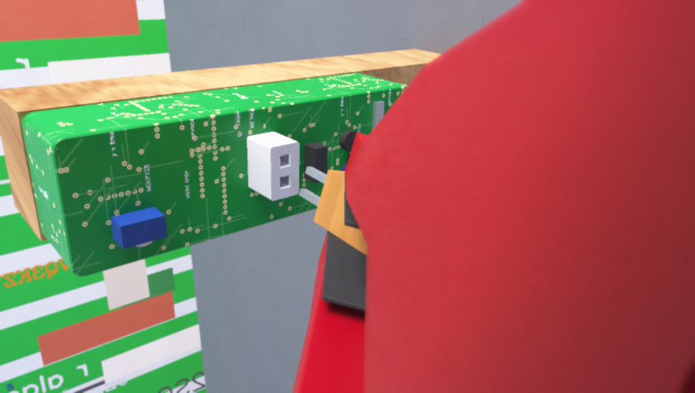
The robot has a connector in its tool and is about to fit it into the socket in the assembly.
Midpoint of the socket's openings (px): (285, 171)
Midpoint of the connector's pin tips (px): (305, 181)
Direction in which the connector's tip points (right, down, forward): [-0.64, -0.36, 0.68]
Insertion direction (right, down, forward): [-0.64, -0.32, 0.70]
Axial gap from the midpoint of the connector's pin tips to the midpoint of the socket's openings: 8.5 mm
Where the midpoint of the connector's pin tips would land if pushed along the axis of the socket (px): (283, 170)

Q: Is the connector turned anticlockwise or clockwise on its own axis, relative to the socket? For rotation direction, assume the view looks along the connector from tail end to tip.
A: Clockwise

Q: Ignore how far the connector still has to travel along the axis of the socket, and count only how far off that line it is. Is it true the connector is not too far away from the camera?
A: Yes

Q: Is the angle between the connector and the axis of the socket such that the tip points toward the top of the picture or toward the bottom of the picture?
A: Up

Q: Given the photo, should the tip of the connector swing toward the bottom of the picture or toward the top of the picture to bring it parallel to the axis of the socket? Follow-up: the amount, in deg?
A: Down, 3°
